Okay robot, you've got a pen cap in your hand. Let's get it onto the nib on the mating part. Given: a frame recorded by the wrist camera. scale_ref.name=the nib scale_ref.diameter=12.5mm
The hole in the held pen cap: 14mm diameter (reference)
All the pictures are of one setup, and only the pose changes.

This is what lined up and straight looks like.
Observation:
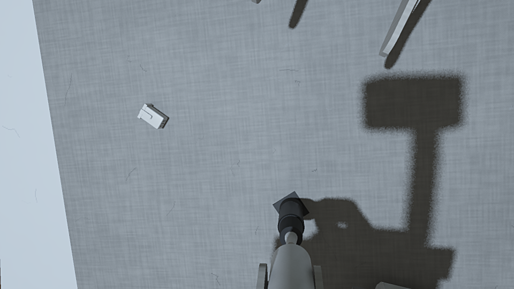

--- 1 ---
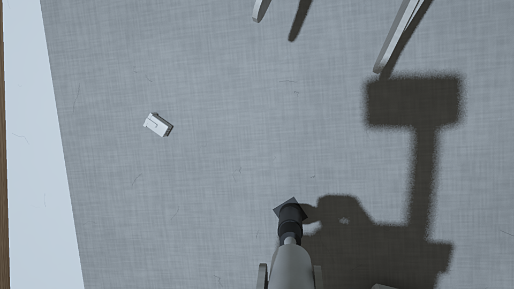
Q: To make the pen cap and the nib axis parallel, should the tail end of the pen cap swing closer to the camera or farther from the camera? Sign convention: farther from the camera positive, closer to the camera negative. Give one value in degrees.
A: 0.0
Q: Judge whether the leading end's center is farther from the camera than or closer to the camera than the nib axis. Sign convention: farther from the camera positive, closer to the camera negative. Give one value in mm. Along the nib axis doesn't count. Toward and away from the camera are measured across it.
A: -5.9
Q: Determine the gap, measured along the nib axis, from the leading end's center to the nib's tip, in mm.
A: 26.8

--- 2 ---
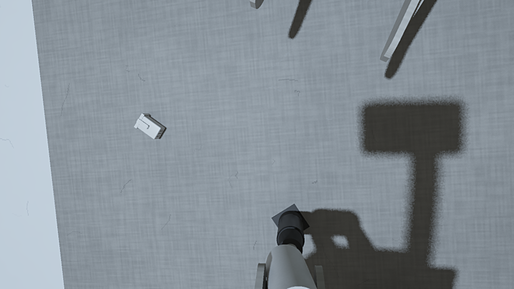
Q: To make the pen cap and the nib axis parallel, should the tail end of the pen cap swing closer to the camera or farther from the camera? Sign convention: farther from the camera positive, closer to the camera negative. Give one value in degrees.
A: -0.5
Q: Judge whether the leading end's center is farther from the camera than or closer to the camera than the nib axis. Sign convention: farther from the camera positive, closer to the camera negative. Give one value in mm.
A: -1.2
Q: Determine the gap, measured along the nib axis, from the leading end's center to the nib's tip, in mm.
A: 9.7

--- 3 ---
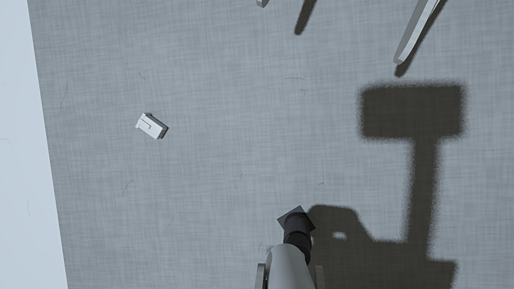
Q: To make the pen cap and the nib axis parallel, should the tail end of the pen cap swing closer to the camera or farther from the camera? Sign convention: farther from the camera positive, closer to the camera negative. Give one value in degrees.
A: -1.9
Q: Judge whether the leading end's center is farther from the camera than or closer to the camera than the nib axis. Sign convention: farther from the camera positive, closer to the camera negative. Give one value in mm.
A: -4.6
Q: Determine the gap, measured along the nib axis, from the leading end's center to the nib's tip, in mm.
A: 6.3

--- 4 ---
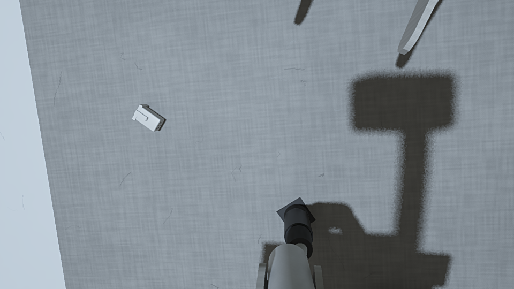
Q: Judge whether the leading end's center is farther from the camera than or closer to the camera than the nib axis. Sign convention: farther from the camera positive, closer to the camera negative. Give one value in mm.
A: -1.4
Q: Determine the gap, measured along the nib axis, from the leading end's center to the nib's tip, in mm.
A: 5.5
